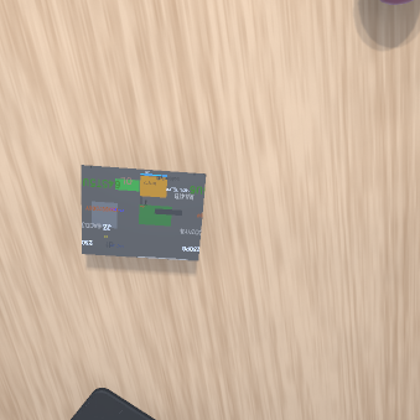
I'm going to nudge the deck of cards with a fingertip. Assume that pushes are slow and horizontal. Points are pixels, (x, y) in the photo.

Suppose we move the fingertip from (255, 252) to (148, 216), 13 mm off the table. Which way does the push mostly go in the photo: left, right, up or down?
left

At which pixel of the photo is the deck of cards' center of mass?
(143, 214)

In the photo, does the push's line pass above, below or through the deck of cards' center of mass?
Through it

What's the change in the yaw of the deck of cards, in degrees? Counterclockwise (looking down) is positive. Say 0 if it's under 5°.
0
